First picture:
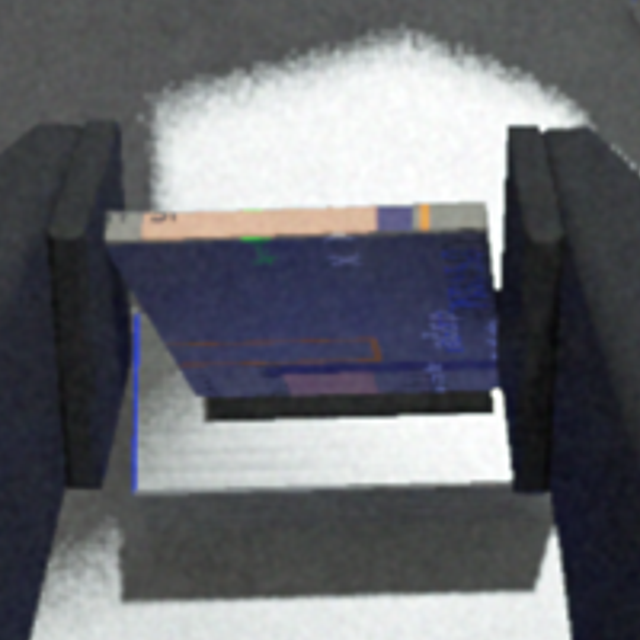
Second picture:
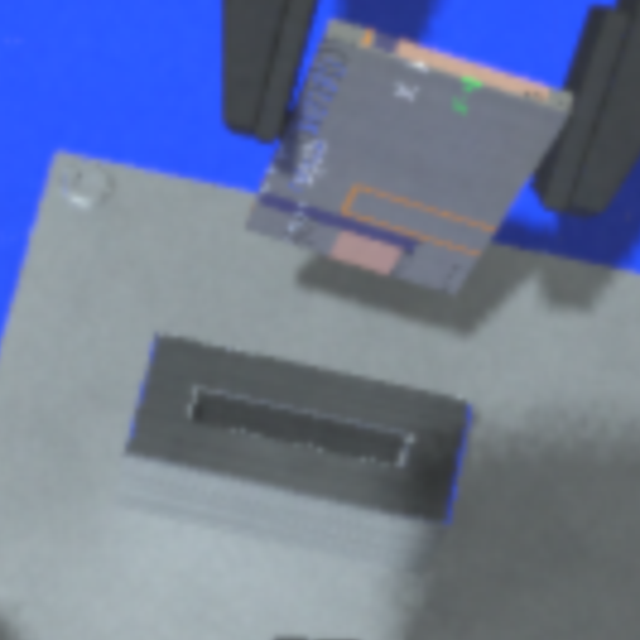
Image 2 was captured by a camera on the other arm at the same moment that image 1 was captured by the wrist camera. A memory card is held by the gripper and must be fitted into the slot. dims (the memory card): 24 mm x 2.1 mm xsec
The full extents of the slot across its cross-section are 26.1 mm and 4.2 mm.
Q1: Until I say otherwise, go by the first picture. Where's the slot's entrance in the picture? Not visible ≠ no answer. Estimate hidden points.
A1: (349, 394)
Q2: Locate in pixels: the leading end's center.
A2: (349, 381)
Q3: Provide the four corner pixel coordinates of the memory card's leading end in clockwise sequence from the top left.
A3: (197, 372), (504, 364), (504, 390), (196, 398)
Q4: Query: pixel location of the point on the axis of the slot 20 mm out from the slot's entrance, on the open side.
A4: (348, 319)
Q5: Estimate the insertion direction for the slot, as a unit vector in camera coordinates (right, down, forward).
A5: [0.01, 0.35, 0.94]
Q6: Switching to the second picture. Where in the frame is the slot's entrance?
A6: (299, 426)
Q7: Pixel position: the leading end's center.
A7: (350, 255)
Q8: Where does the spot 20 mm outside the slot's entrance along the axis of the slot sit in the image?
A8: (328, 337)
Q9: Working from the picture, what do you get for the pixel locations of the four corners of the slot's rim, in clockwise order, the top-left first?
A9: (197, 388), (409, 435), (403, 465), (189, 418)
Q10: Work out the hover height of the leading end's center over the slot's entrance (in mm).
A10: 25 mm
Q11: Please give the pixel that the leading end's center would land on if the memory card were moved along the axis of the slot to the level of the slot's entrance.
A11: (312, 376)
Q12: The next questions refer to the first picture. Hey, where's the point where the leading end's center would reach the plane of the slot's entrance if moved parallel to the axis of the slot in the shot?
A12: (350, 470)
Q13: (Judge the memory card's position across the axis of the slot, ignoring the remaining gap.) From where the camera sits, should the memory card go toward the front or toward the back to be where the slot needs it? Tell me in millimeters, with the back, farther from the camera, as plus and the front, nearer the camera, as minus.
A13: +7 mm
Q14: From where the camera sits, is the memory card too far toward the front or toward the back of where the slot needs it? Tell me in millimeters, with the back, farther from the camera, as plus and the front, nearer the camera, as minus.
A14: -7 mm
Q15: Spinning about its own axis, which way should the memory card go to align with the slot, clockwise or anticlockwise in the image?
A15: It should go anticlockwise.
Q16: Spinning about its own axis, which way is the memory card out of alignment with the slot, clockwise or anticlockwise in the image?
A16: It's out clockwise.
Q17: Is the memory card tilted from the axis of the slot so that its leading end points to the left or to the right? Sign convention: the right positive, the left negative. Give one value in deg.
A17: 6
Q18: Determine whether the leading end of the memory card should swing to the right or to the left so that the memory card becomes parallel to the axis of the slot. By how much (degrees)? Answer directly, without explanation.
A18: Left, 6 deg
